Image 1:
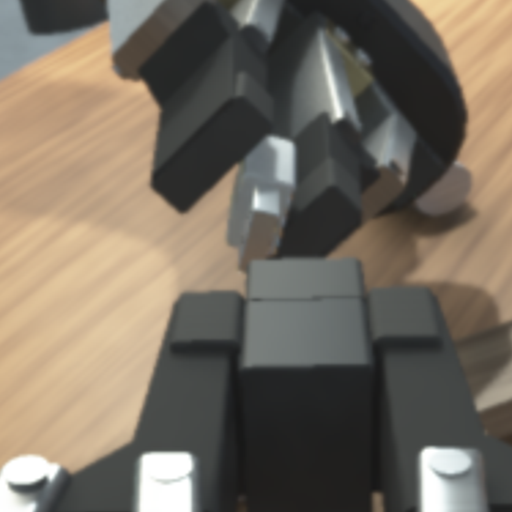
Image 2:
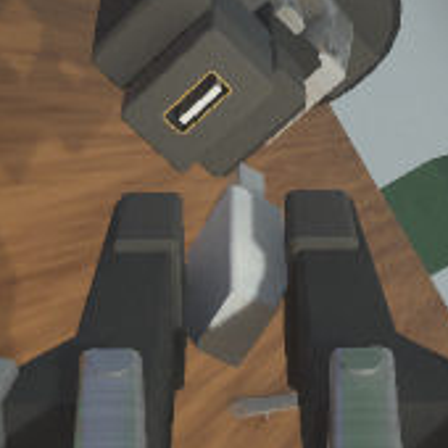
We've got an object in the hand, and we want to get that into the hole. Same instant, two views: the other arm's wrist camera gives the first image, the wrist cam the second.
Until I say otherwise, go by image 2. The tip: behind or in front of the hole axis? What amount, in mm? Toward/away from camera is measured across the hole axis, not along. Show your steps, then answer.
Image 2: tip at (233, 197), hole at (196, 103)
Image 1: tip at (257, 243), hole at (305, 331)
Let g be the gap along the axis, d the offset away from image 2's camera, and s the offset to the right in image 2
s ≈ 6.7 mm
In image 2 it looks 14.7 mm out along the axis: 0.37 g + 0.93 d - 0.04 s = 14.7
In image 1 it looks 15.1 mm out along the axis: 0.47 g - 0.63 d + 0.62 s = 15.1
Solving: g = 29.3 mm, d = 4.5 mm
So: Behind, 4.5 mm

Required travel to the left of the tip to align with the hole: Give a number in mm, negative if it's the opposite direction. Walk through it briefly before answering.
Tip at (233, 197), hole at (196, 103)
Gap along the axis ≈ 29.1 mm
Pushed straight in, it lands at (232, 126)
Its miss has a component of 36.7 px to the right
Scale that way ≈ 5.49 px/mm
Offset = 36.7 / 5.49 = 6.7 mm
So: 6.7

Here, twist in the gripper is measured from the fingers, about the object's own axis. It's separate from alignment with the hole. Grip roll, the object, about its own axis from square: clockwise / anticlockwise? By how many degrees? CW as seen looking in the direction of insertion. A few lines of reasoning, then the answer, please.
Across its tip, its midline runs from (221, 191) to (245, 203)
Square in the fingers, that would run from (219, 197) to (247, 197)
So it's rolled about 30° clockwise
So: Clockwise, 30 degrees

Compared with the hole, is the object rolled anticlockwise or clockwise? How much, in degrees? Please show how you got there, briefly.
Across its tip, its midline runs from (221, 191) to (245, 203)
Matched to the hole, that would run from (223, 188) to (243, 206)
So it's rolled about 17° anticlockwise
So: Anticlockwise, 17 degrees

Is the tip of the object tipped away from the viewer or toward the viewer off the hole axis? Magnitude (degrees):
0 degrees
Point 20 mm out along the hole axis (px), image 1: (304, 274)
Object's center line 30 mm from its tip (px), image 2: (234, 292)
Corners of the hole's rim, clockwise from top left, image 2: (163, 116), (211, 71), (230, 90), (181, 134)
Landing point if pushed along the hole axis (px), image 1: (253, 323)
